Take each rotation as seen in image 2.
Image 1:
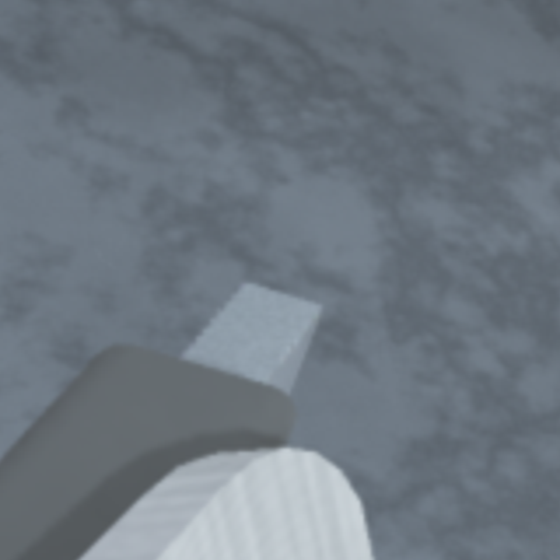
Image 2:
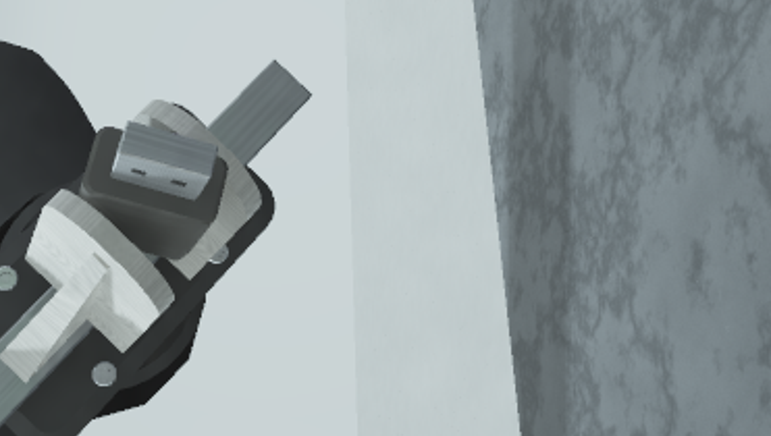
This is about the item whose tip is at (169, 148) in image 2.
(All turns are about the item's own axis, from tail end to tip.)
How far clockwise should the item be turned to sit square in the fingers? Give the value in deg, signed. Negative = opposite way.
29
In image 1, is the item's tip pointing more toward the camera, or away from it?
Away
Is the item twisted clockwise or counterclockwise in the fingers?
Counterclockwise
